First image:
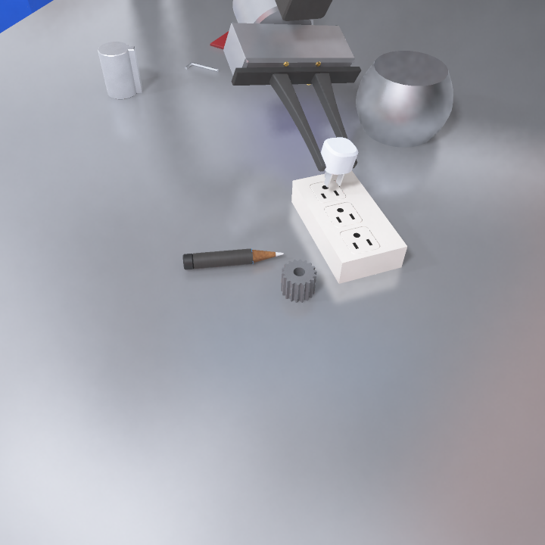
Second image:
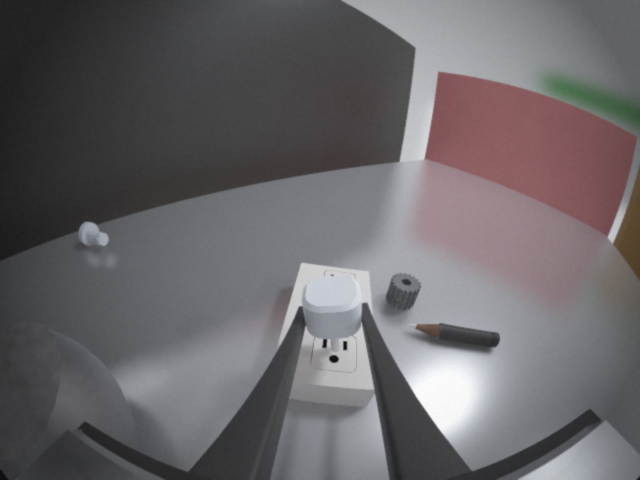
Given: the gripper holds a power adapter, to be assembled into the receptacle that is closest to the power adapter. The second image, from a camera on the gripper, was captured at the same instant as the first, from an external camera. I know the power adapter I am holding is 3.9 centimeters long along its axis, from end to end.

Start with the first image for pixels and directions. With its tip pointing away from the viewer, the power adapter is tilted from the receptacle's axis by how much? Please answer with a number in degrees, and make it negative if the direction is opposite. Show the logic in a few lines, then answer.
If it were straight, the power adapter would be seen about 52° from end-on
It's seen about 56° from end-on
Its tail end leans 56 - 52 = 4° away from the viewer, so its tip points toward the viewer
So: -4
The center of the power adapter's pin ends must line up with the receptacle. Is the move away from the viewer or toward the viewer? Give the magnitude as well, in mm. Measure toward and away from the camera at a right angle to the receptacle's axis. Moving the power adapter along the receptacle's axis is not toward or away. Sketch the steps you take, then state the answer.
The first image: tip at [329, 181], receptacle at [327, 191]
The second image: tip at [335, 341], receptacle at [334, 351]
Let g be the gap along the axis, d the offset away from the first image's camera, and s the offset to the right in the first image
s ≈ 0.4 mm
In the first image it looks 9.0 mm out along the axis: 0.78 g + 0.63 d = 9.0
In the second image it looks 5.6 mm out along the axis: 0.58 g - 0.76 d + 0.29 s = 5.6
Solving: g = 10.7 mm, d = 1.0 mm
So: 1.0 mm toward
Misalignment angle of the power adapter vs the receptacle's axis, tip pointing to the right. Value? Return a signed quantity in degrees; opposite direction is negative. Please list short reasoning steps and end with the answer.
Tip at [329, 181]
30 mm back along its center line: [339, 153]
If it were straight, that would be at [332, 153]
The difference has a component of 6.2 px to the right
At about 1.16 px/mm, that's 6.2 / 1.16 = 5.3 mm
Its tail end leans asin(5.3 / 30) = 10° that way, so its tip points to the left
So: -10
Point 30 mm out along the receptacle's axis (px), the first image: [330, 164]
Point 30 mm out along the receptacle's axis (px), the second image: [341, 318]
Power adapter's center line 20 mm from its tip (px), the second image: [333, 317]
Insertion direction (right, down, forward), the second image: [-0.09, 0.88, 0.46]
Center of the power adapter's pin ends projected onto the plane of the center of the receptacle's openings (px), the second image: [333, 351]
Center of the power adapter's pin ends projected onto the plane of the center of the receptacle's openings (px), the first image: [328, 190]
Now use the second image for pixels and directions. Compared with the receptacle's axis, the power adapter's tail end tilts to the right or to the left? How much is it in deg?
11 degrees left
